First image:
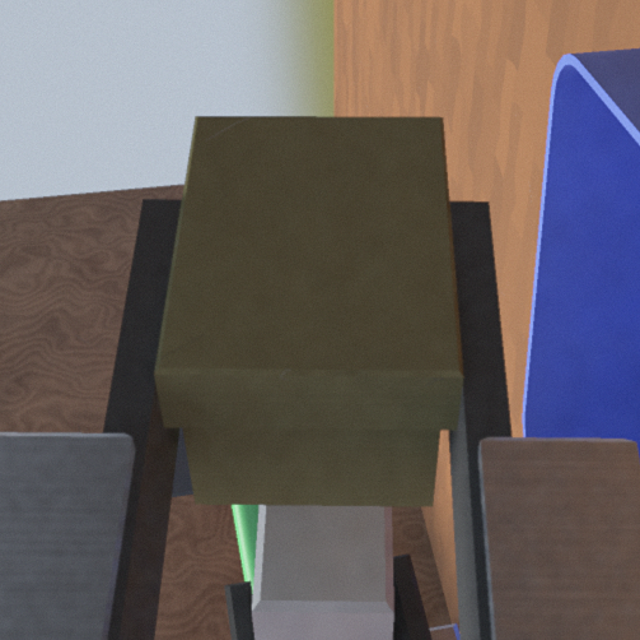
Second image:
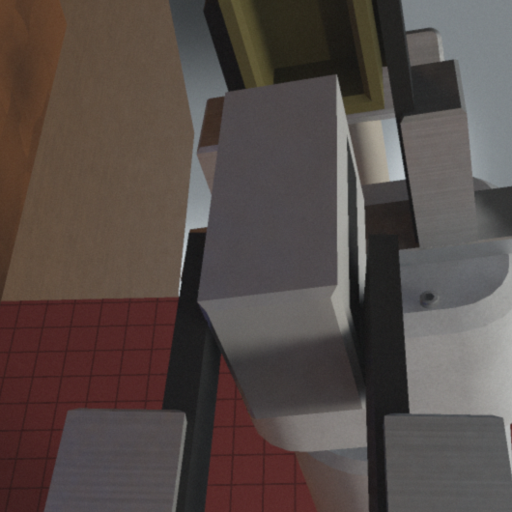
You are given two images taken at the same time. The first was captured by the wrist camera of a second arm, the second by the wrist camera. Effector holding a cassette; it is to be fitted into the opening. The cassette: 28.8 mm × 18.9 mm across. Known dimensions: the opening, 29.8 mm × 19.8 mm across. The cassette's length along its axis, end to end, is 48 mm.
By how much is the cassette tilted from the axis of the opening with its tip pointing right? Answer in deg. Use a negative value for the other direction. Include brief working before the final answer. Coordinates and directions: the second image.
Tip at [298, 145]
30 mm back along its center line: [293, 271]
If it were straight, that would be at [293, 271]
The difference has a component of 0.1 px right
At about 6.44 px/mm, that's 0.1 / 6.44 = 0.0 mm
Its rear end leans asin(0.0 / 30) = 0° that way
So: 0

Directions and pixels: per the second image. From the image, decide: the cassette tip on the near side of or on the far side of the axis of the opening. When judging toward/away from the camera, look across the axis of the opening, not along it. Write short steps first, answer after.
Tip at [298, 145], opening at [302, 44]
Gap along the axis ≈ 26.9 mm
Pushed straight in, it lands at [302, 56]
Its miss has a component of 12.3 px to the far side
Scale that way ≈ 4.34 px/mm
Offset = 12.3 / 4.34 = 2.8 mm
So: far side

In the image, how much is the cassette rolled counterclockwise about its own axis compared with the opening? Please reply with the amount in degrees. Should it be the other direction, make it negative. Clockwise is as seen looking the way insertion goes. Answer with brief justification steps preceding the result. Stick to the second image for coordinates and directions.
Across its tip, its midline runs from [253, 152] to [345, 138]
Matched to the opening, that would run from [253, 152] to [345, 138]
So it's rolled about 0°
So: 0

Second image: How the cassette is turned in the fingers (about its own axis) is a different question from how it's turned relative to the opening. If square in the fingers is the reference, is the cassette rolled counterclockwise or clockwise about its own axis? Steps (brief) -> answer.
Across its tip, its midline runs from [253, 152] to [345, 138]
Square in the fingers, that would run from [251, 145] to [345, 145]
So it's rolled about 12° counterclockwise
So: counterclockwise
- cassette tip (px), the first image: [325, 513]
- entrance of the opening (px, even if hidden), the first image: [318, 378]
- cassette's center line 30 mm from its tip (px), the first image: [327, 616]
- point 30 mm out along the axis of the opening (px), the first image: [321, 508]
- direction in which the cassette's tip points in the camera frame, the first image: [-0.01, -0.69, -0.72]
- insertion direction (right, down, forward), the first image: [-0.01, -0.69, -0.72]
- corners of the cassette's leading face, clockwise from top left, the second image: [233, 92], [331, 76], [357, 193], [270, 204]
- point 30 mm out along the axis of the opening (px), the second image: [298, 144]
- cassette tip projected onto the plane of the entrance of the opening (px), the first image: [322, 395]

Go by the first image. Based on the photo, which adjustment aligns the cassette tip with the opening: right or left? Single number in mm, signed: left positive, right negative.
0.5
